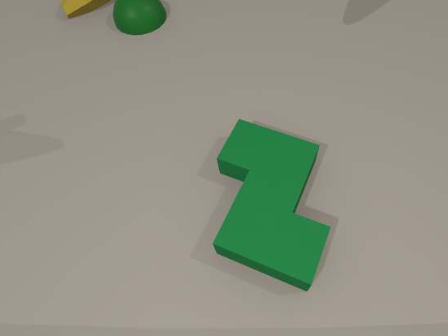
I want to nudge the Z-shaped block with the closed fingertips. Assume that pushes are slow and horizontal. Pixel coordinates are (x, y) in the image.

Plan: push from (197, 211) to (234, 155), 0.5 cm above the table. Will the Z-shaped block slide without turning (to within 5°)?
No
